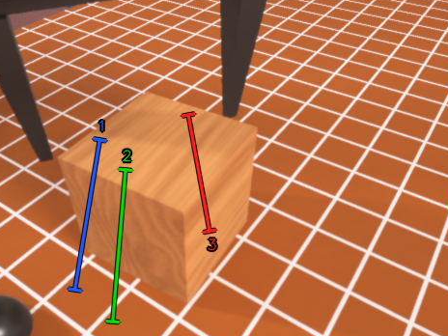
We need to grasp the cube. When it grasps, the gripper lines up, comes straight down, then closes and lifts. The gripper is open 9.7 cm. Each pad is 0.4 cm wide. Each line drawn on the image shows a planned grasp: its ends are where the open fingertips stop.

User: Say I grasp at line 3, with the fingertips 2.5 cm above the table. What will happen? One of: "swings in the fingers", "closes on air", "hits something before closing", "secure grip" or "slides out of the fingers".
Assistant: hits something before closing
